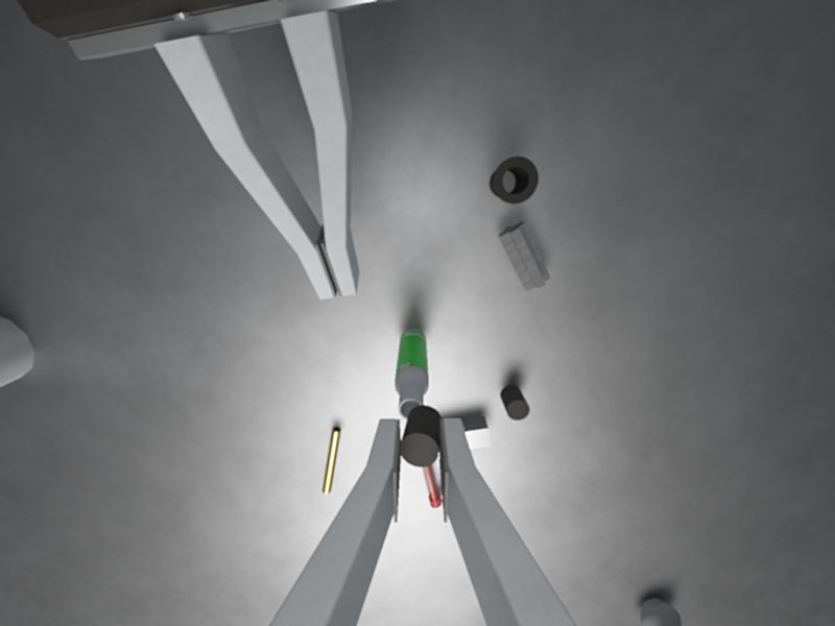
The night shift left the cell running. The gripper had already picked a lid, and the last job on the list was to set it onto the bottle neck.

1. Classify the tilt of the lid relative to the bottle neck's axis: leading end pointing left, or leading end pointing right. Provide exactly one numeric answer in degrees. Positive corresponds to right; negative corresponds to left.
+7
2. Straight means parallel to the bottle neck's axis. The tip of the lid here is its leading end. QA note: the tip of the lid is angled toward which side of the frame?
Right
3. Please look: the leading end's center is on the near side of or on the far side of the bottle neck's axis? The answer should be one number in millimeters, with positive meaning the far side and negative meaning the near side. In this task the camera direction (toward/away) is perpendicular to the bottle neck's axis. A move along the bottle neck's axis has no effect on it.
-0.6
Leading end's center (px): [424, 420]
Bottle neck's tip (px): [410, 409]
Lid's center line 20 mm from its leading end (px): [419, 446]
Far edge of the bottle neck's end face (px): [411, 420]
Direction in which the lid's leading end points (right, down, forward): [0.13, -0.28, 0.95]
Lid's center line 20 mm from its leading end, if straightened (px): [425, 447]
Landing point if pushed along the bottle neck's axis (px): [424, 408]
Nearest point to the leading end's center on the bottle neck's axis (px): [410, 421]
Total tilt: 7°
